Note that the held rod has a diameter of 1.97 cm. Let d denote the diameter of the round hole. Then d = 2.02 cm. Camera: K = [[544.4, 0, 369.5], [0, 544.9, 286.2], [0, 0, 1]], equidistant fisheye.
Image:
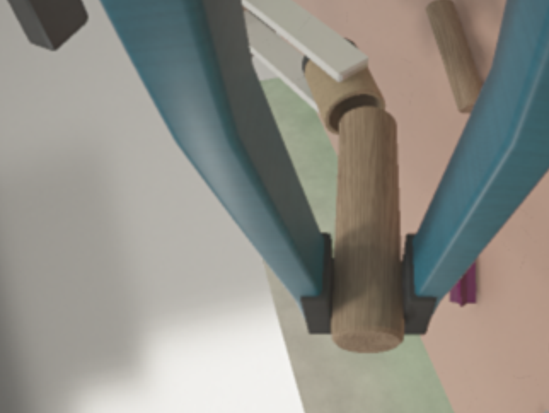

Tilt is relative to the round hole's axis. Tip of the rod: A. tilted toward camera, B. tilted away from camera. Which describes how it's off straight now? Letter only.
B
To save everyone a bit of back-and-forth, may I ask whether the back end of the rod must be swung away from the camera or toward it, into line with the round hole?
Away
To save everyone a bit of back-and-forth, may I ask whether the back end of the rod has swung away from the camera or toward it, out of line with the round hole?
Toward
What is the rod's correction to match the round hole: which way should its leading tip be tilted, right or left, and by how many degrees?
Left, 18 degrees
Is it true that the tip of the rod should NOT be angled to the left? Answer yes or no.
no
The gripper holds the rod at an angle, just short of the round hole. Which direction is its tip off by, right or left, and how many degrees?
Right, 18 degrees
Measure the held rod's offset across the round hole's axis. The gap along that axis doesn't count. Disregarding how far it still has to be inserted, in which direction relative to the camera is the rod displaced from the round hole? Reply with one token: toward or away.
toward
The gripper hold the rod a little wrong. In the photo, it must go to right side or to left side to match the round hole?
Left side
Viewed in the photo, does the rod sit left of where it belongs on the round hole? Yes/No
No
